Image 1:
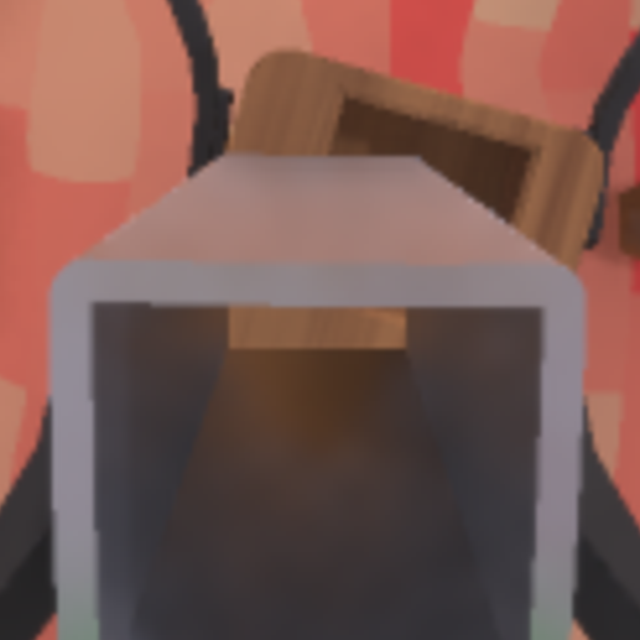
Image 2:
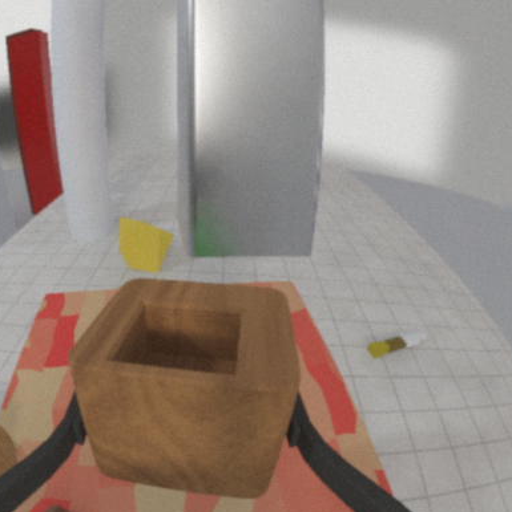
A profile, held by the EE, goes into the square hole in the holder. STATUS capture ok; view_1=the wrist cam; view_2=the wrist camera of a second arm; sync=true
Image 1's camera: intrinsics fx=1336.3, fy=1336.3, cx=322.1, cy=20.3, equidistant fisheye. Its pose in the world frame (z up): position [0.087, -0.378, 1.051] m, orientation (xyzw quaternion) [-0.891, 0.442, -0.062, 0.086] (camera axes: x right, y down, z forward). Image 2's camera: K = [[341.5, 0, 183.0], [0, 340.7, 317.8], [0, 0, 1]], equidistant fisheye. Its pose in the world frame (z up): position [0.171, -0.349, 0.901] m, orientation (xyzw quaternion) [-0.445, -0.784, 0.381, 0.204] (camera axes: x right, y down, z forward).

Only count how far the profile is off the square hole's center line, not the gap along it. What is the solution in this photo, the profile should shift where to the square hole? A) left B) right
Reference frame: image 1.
B

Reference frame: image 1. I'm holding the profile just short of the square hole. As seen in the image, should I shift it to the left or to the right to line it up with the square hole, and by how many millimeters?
To the right, 15.0 mm

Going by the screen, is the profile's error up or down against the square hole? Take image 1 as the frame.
The error is down on the screen.

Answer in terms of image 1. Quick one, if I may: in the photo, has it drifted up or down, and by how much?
Down, 3.5 mm

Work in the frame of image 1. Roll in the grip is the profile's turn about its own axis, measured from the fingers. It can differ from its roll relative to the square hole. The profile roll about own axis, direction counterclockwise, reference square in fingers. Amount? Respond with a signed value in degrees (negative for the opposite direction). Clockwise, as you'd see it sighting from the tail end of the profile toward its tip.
0

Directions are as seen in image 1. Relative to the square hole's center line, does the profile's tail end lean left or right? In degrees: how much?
0 degrees

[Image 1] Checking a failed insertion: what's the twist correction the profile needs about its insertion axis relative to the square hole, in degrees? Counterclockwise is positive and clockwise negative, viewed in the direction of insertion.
-15°

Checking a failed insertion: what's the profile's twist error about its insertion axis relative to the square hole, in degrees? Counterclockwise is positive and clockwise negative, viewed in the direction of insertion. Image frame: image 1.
15°
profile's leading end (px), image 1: [318, 261]
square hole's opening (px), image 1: [412, 218]
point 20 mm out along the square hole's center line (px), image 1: [421, 232]
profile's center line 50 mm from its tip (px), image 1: [317, 325]
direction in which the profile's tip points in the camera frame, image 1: [0.00, 0.05, 1.00]
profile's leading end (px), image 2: [238, 238]
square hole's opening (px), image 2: [183, 331]
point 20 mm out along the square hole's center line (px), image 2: [183, 264]
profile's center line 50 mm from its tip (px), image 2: [243, 47]
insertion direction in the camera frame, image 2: [0.00, 0.87, 0.49]
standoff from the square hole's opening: 25.7 mm
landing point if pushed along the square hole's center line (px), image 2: [232, 322]
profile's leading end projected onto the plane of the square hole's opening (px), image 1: [318, 240]
